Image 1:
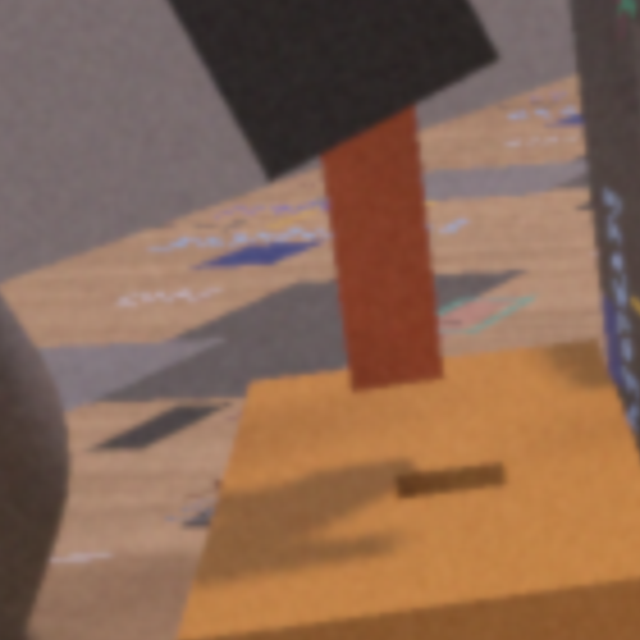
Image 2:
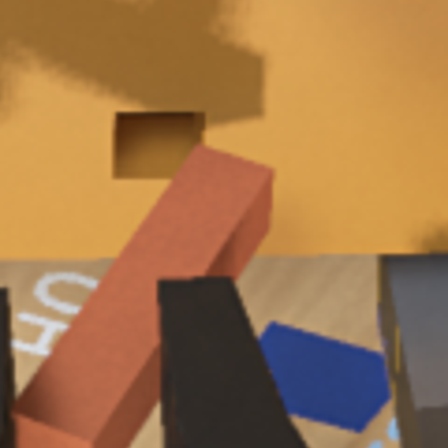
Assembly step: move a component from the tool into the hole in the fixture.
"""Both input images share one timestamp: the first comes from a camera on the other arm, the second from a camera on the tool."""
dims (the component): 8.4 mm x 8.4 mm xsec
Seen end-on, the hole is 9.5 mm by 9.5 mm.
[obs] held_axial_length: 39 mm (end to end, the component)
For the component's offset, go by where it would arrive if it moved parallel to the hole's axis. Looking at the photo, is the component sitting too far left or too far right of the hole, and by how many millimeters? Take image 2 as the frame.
Too far right, 7 mm
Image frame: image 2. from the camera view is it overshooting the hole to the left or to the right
to the right
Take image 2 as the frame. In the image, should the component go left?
Yes
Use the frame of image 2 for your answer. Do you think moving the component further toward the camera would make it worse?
Yes
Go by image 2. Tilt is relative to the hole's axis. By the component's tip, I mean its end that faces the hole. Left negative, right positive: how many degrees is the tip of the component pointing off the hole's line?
29°
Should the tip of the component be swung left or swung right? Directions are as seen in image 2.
It should be swung left.
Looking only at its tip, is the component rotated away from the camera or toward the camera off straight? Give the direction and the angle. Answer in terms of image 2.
Away from the camera, 4°
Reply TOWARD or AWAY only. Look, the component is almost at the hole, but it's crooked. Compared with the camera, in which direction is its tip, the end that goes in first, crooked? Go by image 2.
AWAY
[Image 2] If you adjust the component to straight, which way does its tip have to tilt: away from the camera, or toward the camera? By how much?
Toward the camera, 4 degrees
